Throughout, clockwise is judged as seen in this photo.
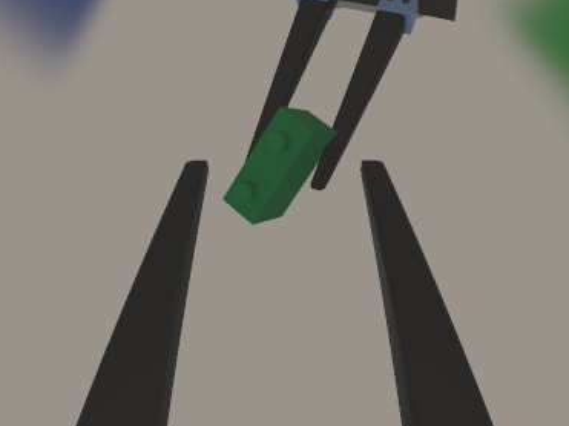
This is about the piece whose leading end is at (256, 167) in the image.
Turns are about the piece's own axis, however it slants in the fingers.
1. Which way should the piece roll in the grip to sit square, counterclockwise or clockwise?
counterclockwise
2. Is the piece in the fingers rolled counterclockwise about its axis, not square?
no
